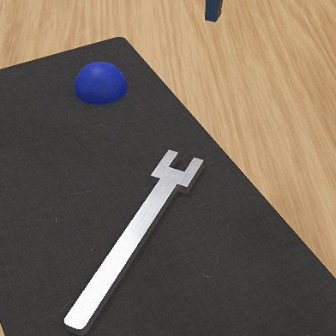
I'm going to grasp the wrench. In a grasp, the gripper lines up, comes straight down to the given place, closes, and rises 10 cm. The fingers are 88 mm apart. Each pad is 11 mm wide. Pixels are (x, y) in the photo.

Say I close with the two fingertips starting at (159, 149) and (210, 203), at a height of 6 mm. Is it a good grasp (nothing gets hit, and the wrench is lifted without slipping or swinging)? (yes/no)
no
